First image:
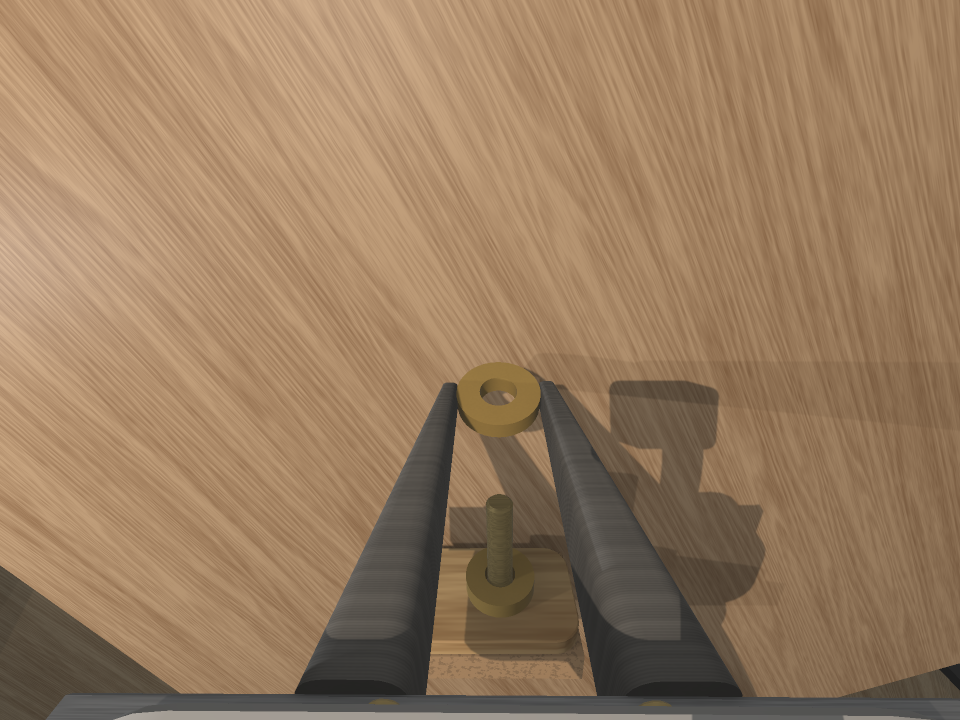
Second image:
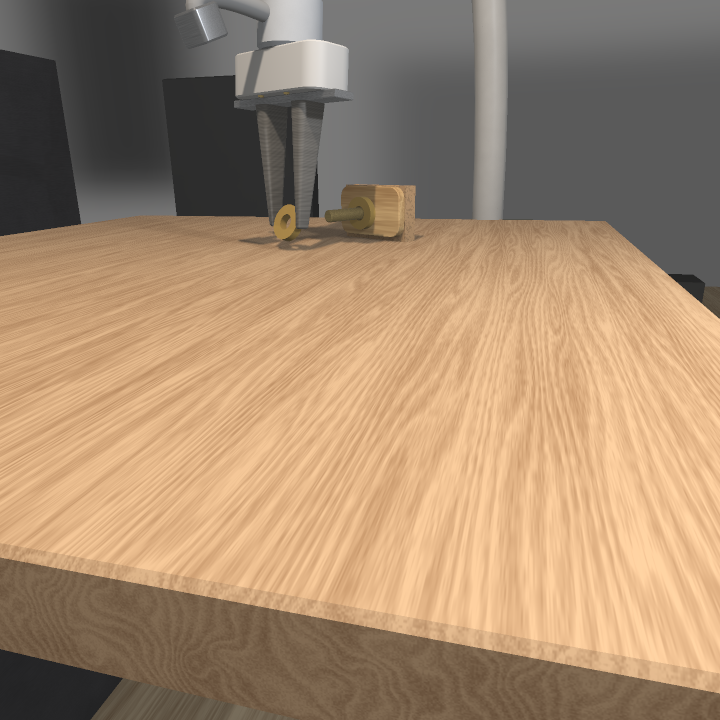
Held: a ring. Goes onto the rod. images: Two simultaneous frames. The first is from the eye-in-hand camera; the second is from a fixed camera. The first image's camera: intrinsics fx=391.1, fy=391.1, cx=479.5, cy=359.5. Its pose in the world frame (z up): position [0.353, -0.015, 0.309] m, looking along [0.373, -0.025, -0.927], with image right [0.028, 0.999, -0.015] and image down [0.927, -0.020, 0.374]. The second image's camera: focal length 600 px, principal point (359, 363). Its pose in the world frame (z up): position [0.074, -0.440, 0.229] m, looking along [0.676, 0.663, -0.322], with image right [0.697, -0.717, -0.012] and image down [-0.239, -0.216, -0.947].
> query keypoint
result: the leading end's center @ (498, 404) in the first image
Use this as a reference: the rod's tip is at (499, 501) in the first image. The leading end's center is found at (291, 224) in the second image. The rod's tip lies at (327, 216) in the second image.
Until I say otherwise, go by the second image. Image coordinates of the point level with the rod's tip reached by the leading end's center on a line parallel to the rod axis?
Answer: (328, 220)
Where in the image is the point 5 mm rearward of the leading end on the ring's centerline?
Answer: (287, 222)
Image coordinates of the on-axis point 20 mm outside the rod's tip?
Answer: (311, 217)
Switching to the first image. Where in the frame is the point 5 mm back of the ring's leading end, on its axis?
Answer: (498, 395)
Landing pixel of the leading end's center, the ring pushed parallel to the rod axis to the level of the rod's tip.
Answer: (499, 495)
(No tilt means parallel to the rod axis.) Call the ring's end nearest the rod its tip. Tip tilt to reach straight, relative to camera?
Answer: 21° toward the camera.
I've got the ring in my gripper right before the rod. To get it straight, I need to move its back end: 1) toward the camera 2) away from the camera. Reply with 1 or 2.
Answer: 2
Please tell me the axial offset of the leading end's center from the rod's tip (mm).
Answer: 44.4 mm
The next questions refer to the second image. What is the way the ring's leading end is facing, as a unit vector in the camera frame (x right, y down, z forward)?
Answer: [0.65, 0.12, 0.75]
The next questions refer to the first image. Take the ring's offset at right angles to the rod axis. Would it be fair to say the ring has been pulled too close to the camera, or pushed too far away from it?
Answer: pushed
